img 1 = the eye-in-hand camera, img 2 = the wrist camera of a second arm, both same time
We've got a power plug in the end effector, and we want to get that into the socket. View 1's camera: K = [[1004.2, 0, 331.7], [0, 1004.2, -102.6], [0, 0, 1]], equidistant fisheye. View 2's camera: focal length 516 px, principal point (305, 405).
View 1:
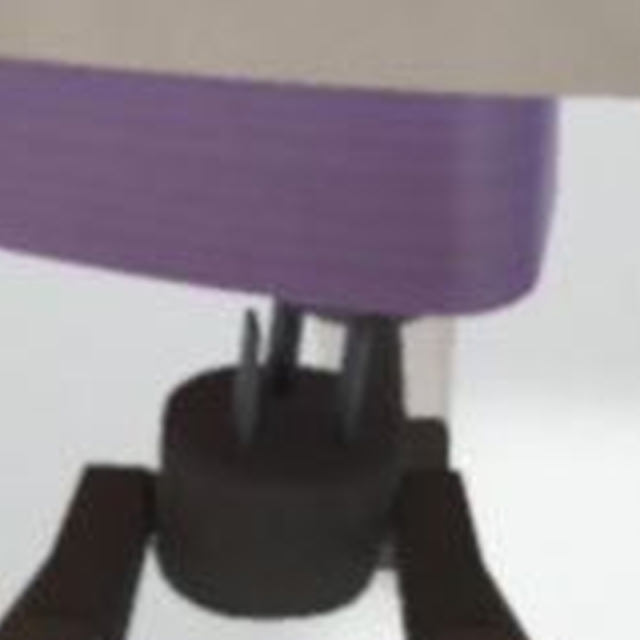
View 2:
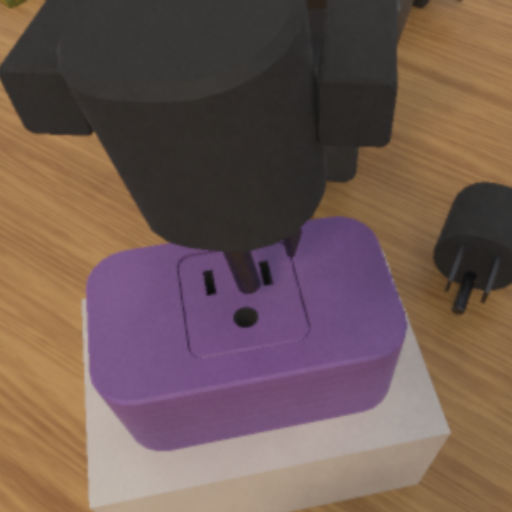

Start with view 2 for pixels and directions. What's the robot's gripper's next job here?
Swing the power plug's tail end 8 degrees to the right, pivoting on its tip. Turn it 27 degrees anticlockwise, as seen from its tail end. Shift the power plug 4.6 mm to the left. Then slide it straight in.
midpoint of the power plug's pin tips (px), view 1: (300, 299)
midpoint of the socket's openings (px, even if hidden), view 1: (260, 221)
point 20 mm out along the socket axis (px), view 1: (266, 362)
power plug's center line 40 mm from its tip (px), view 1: (268, 531)
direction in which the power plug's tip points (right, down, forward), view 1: [0.13, -0.98, -0.12]
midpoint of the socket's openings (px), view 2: (241, 295)
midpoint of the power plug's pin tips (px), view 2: (258, 262)
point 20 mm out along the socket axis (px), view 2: (229, 227)
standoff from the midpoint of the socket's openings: 10.3 mm
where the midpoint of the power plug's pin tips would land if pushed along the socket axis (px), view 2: (262, 294)
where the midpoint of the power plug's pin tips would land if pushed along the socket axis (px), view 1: (298, 223)
